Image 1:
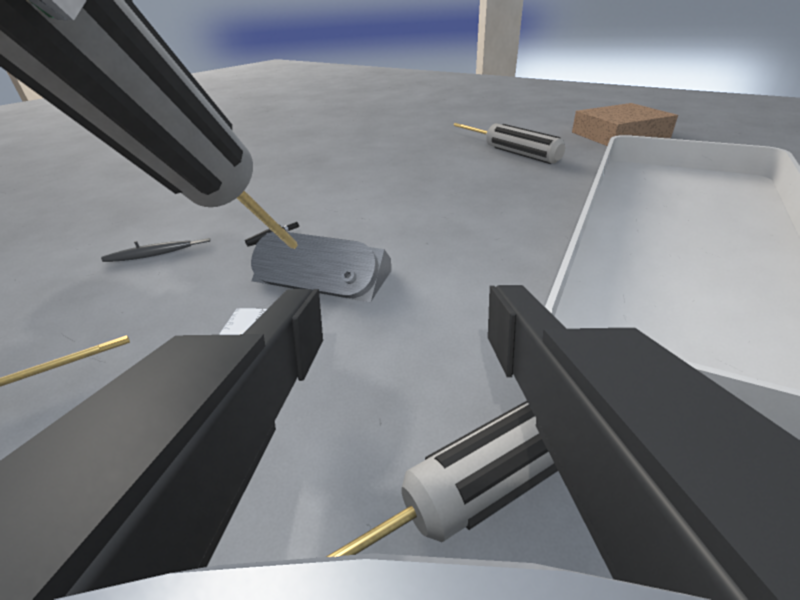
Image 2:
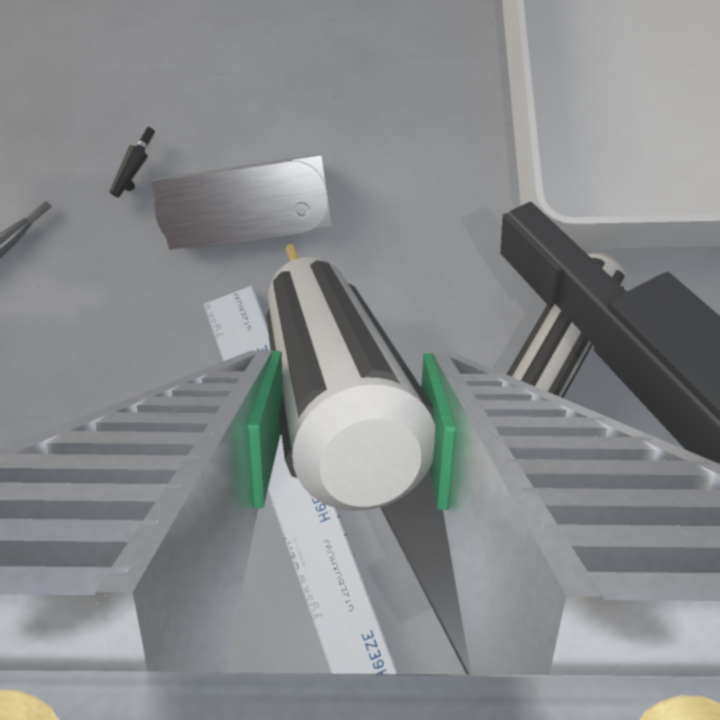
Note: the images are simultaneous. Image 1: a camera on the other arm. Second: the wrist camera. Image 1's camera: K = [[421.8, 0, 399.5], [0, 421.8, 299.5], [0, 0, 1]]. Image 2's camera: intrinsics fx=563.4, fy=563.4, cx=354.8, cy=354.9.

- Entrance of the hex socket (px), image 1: (347, 274)
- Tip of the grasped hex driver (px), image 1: (293, 245)
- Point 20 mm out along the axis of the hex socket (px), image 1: (330, 259)
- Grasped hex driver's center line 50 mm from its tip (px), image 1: (219, 174)
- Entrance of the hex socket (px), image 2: (301, 211)
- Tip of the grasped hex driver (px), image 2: (290, 248)
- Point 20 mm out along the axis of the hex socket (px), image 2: (299, 220)
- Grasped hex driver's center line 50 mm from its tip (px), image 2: (308, 295)
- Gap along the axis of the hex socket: 44 mm
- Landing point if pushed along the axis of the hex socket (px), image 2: (295, 223)
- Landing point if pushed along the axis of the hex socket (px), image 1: (339, 282)
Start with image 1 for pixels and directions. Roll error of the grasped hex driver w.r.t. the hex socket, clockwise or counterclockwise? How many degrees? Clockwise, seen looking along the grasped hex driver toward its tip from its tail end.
Can't tell exactly from this view: probably between 21.0° clockwise and 9.0° counterclockwise. I'd look again from closer, or from another side.
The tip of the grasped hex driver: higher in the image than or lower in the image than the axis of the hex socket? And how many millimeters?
Lower, 3 mm
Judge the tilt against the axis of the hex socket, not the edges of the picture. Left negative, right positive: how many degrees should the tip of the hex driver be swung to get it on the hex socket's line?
6.7°
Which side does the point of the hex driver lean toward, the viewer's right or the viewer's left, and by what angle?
The viewer's left, 6.7°
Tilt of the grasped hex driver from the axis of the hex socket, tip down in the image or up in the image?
Up
